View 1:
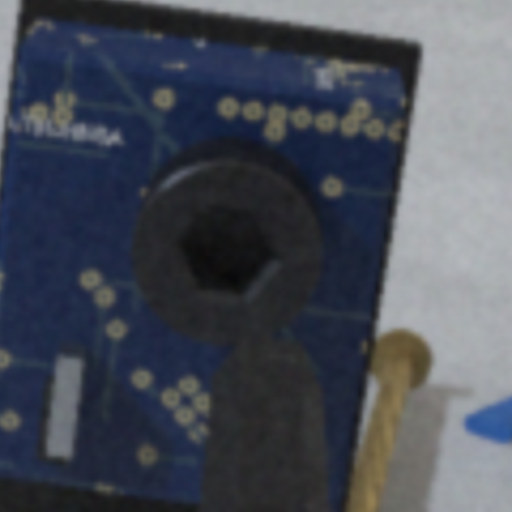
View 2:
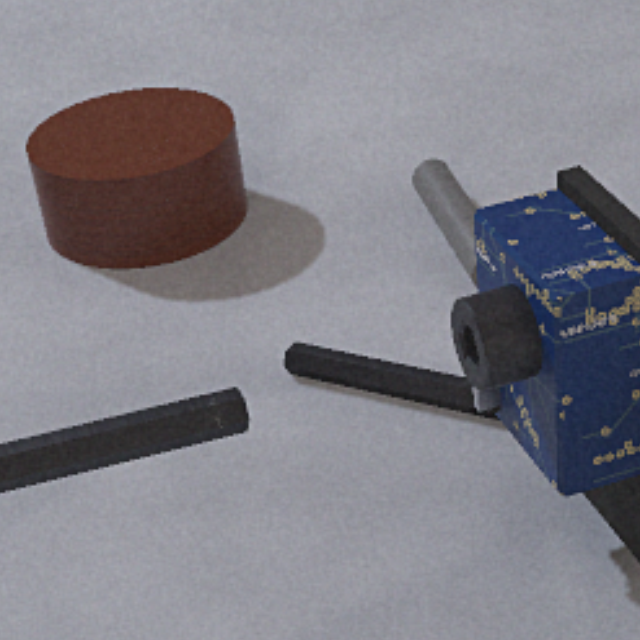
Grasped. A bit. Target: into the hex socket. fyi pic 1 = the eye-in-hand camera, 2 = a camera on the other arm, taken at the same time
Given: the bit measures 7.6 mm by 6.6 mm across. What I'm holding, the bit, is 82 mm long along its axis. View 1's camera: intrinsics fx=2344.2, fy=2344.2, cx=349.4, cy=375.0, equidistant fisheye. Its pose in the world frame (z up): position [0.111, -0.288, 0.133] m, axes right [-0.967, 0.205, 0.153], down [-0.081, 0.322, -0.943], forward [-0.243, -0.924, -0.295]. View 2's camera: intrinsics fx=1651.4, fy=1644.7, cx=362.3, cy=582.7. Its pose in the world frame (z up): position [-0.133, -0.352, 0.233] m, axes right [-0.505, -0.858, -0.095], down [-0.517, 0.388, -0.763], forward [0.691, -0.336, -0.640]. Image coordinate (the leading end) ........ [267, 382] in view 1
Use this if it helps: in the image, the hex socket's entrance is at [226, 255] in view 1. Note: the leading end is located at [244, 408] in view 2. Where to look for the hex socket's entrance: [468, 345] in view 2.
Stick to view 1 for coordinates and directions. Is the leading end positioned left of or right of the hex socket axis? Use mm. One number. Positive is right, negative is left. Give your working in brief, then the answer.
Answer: Leading end at [267, 382], hex socket at [226, 255]
Gap along the axis ≈ 41.0 mm
Pushed straight in, it lands at [271, 235]
Its miss has a component of 44.7 px right
Scale that way ≈ 11.73 px/mm
Offset = 44.7 / 11.73 = 3.8 mm
Answer: 3.8
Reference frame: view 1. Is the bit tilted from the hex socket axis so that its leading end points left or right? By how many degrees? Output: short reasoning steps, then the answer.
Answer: Leading end at [267, 382]
20 mm back along its center line: [265, 472]
If it were straight, that would be at [264, 483]
The difference has a component of 1.3 px right
At about 16.62 px/mm, that's 1.3 / 16.62 = 0.1 mm
Its tail end leans asin(0.1 / 20) = 0° that way
Answer: 0 deg
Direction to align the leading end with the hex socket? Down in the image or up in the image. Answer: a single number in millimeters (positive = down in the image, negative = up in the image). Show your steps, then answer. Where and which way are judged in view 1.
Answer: Leading end at [267, 382], hex socket at [226, 255]
Gap along the axis ≈ 41.0 mm
Pushed straight in, it lands at [271, 235]
Its miss has a component of 19.3 px up in the image
Scale that way ≈ 11.37 px/mm
Offset = 19.3 / 11.37 = 1.7 mm
Answer: 1.7
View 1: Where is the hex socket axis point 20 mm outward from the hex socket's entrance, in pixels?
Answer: [220, 320]
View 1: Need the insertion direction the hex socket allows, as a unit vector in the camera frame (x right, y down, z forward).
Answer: [-0.03, -0.30, 0.95]
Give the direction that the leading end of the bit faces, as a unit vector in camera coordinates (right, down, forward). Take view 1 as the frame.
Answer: [-0.03, -0.27, 0.96]
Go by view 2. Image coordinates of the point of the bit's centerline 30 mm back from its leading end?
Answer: [63, 453]
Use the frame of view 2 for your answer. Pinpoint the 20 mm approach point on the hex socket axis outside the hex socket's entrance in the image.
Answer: [358, 376]
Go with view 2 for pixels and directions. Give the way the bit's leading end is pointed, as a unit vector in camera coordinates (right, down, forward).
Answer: [0.94, -0.26, 0.23]
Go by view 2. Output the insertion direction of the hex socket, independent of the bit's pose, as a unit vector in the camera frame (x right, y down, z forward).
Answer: [0.94, -0.29, 0.21]
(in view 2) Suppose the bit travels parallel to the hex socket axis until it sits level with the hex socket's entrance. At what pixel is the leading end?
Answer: [475, 344]
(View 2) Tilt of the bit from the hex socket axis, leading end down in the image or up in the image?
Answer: Down
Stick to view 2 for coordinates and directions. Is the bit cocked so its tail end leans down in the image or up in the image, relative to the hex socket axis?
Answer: Up
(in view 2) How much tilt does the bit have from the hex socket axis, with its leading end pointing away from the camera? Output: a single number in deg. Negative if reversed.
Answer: 1
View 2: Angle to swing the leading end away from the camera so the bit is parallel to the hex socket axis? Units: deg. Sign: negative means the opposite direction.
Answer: -1
